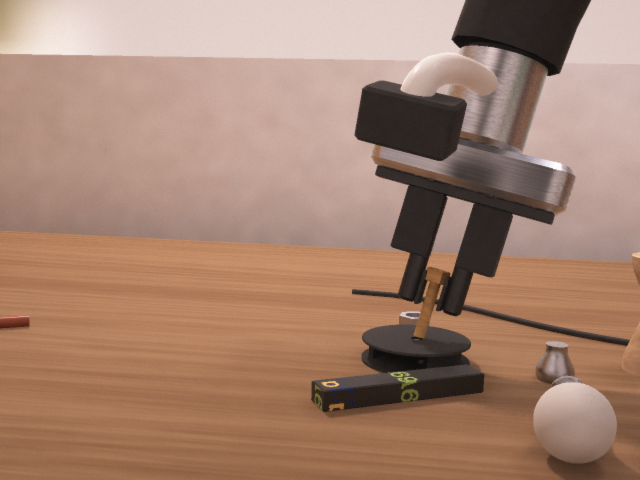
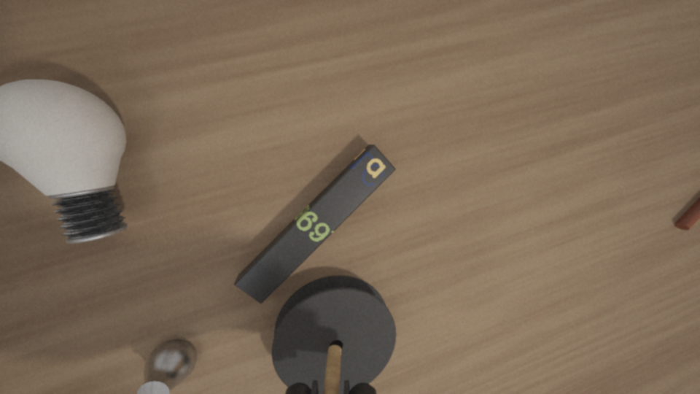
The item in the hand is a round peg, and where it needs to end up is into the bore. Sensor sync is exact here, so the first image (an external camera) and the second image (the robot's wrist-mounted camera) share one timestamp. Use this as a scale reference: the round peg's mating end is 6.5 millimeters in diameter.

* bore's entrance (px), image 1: [416, 338]
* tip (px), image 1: [418, 336]
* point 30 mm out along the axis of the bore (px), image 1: [419, 287]
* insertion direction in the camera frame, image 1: [-0.03, 0.99, 0.15]
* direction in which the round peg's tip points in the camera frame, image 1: [-0.28, 0.96, 0.06]
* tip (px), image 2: [334, 349]
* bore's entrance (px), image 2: [336, 346]
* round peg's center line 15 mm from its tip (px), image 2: [332, 381]
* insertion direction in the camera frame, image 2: [-0.21, -0.19, 0.96]
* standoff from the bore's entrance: 1.0 mm
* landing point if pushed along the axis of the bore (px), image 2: [334, 348]
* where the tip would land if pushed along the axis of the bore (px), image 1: [418, 338]

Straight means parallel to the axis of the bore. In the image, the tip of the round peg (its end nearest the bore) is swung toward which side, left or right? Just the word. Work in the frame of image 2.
right

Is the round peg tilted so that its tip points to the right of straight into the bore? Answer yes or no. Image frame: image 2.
yes

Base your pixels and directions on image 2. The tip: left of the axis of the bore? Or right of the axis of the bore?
left

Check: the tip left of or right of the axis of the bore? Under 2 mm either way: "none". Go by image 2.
none

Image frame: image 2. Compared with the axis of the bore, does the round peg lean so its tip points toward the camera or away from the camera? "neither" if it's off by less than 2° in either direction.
toward

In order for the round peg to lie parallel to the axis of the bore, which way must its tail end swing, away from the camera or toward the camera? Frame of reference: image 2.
toward

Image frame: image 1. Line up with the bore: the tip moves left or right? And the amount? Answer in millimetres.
left, 1.1 mm

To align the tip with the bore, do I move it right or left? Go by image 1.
left
